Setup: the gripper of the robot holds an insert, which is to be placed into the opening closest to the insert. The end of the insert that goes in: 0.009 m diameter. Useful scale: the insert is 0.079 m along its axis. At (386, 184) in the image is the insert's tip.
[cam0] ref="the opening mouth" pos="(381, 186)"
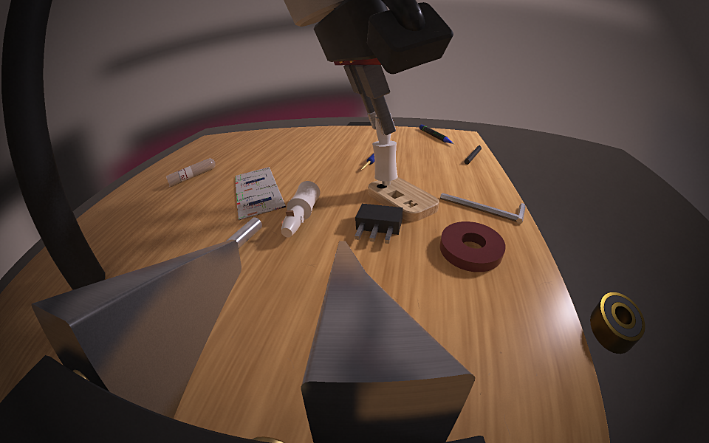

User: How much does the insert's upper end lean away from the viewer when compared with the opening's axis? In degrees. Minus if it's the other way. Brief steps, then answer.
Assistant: If it were straight, the insert would be seen about 64° from end-on
It's seen about 67° from end-on
Its upper end leans 67 - 64 = 3° away from the viewer, so its lower end points toward the viewer
Answer: 3
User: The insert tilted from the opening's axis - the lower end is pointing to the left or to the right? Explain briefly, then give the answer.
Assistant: Lower end at (386, 184)
30 mm back along its center line: (385, 156)
If it were straight, that would be at (386, 156)
The difference has a component of 1.2 px to the left
At about 1.01 px/mm, that's 1.2 / 1.01 = 1.2 mm
Its upper end leans asin(1.2 / 30) = 2° that way, so its lower end points to the right
Answer: right
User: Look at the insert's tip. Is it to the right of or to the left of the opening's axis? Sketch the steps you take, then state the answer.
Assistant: Lower end at (386, 184), opening at (381, 186)
Gap along the axis ≈ 2.2 mm
Pushed straight in, it lands at (386, 185)
Its miss has a component of 4.6 px to the right
Scale that way ≈ 0.96 px/mm
Offset = 4.6 / 0.96 = 4.8 mm
Answer: right
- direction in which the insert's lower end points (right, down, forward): [0.09, 0.86, 0.50]
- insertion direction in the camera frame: [0.05, 0.83, 0.56]
